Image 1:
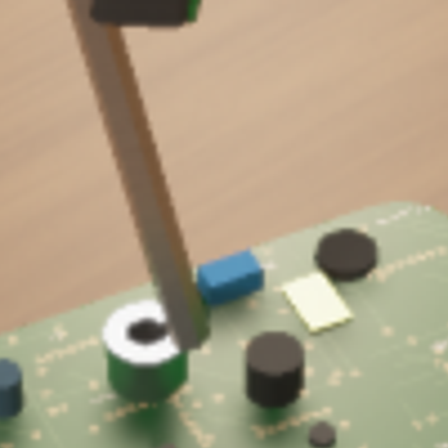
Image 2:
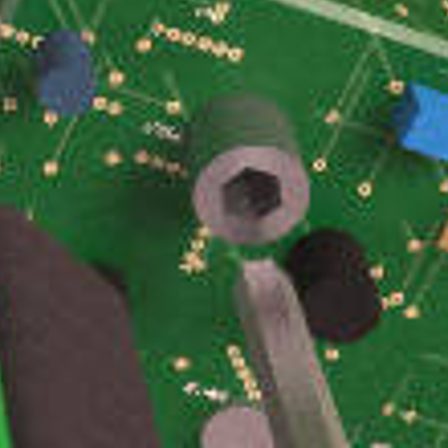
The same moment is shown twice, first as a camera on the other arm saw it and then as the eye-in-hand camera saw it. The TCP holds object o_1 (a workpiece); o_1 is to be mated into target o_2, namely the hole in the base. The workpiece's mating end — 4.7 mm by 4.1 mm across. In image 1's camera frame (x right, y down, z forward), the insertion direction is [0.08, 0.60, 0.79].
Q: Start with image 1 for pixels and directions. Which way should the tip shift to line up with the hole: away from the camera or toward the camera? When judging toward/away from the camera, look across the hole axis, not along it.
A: away
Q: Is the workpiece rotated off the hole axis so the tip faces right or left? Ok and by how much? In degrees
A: right, 13 degrees
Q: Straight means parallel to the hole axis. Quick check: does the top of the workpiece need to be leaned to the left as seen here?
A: No.
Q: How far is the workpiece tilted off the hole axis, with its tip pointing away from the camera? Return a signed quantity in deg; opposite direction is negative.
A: -9
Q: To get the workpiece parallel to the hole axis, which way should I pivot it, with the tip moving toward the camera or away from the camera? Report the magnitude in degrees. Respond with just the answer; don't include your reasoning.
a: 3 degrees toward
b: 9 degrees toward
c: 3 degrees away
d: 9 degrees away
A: d
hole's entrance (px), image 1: [146, 331]
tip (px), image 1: [191, 341]
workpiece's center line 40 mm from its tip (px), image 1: [98, 31]
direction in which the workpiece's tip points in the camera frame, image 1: [0.30, 0.70, 0.65]
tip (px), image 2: [261, 284]
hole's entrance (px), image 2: [251, 195]
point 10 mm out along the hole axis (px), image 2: [277, 287]
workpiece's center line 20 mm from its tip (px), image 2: [305, 427]
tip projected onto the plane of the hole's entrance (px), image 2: [255, 263]
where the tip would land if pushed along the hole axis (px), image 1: [191, 356]
